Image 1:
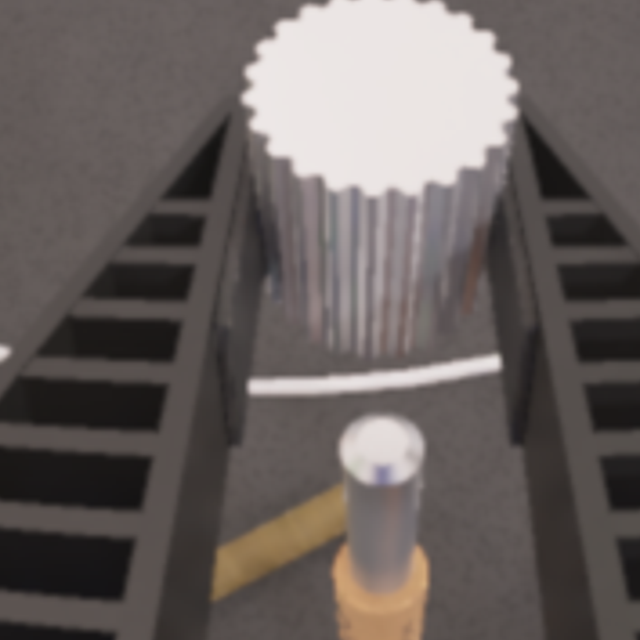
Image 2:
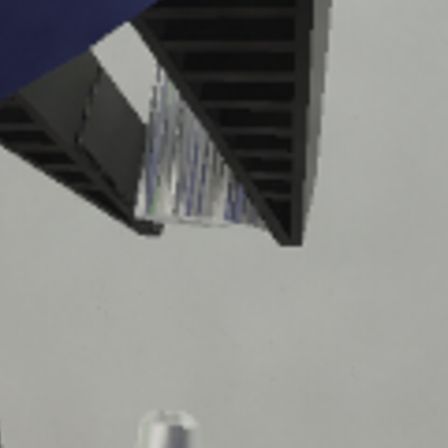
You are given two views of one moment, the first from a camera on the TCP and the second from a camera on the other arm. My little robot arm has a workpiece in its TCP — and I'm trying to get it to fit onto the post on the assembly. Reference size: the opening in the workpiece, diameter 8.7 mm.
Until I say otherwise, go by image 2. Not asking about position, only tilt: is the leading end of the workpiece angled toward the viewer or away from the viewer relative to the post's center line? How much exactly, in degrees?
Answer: 4° away
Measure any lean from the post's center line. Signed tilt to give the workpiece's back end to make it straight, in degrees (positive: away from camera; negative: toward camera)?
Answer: +4°
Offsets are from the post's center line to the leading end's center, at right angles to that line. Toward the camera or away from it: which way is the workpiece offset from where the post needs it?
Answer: Away
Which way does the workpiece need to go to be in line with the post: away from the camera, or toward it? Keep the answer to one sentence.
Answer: It needs to go toward the camera.
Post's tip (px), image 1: (382, 441)
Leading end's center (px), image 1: (374, 262)
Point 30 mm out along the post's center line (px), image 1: (384, 270)
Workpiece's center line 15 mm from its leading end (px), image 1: (378, 151)
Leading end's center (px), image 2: (200, 223)
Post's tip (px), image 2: (172, 412)
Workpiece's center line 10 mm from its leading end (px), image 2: (209, 154)
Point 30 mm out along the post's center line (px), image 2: (199, 195)
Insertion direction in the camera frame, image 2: [-0.12, 0.99, -0.01]
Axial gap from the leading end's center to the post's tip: 2.65 cm
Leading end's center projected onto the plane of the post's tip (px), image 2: (176, 411)
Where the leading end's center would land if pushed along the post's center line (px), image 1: (374, 413)
